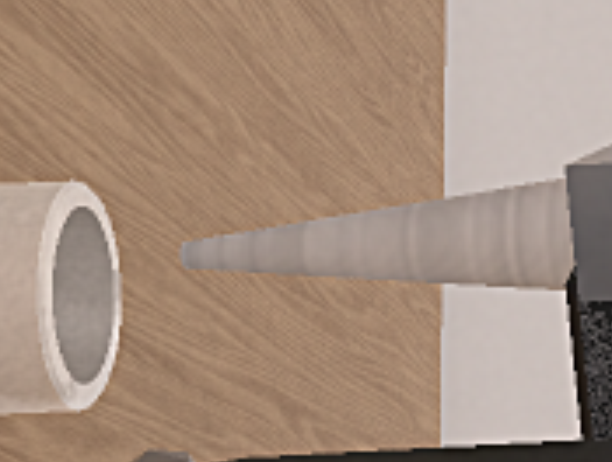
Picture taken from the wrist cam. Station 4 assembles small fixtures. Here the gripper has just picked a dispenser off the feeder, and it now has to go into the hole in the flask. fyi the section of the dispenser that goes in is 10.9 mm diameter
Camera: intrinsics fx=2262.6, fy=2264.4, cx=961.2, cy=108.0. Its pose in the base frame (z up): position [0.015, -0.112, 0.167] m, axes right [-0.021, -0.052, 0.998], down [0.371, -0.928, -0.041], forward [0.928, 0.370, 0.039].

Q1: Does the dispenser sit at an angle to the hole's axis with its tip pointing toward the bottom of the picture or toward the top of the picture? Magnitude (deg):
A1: down, 0.6°
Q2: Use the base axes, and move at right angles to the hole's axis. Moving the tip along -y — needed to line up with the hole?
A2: yes
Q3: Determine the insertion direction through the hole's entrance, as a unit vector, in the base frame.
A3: [0.00, 0.00, -1.00]
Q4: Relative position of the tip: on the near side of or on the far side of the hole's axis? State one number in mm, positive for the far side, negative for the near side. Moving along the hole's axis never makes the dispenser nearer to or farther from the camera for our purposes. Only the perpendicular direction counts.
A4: 9.0
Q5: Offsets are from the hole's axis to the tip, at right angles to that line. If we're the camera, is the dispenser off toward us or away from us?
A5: away from us
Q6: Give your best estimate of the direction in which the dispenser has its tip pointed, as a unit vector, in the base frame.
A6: [0.05, 0.01, -1.00]
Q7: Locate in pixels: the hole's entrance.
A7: (84, 295)
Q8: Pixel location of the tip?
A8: (185, 255)
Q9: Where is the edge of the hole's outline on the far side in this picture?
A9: (114, 293)
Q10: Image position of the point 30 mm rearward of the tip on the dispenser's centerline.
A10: (550, 235)
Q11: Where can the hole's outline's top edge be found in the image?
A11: (82, 206)
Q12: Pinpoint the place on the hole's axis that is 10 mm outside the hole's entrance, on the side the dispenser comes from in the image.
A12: (214, 289)
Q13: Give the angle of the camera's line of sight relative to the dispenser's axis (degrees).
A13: 70.1°
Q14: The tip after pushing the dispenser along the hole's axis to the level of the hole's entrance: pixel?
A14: (122, 257)
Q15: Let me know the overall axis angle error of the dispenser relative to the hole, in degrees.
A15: 3.2°
